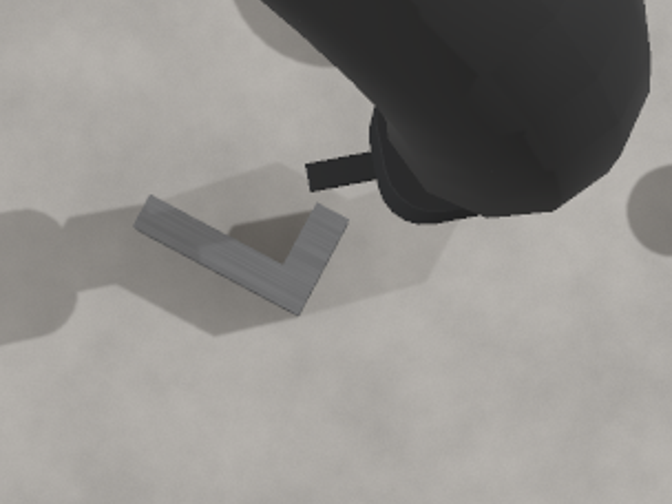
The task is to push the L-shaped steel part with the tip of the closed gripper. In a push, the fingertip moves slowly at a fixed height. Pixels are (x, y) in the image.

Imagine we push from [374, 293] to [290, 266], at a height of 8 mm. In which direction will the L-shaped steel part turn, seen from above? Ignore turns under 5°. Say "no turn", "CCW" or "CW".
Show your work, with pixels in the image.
In the image, it goes mostly left.
The center of mass is at [250, 253].
The push's line passes through the center of mass.
Pushing left, through the center of mass, slides it with almost no turn.
Answer: no turn
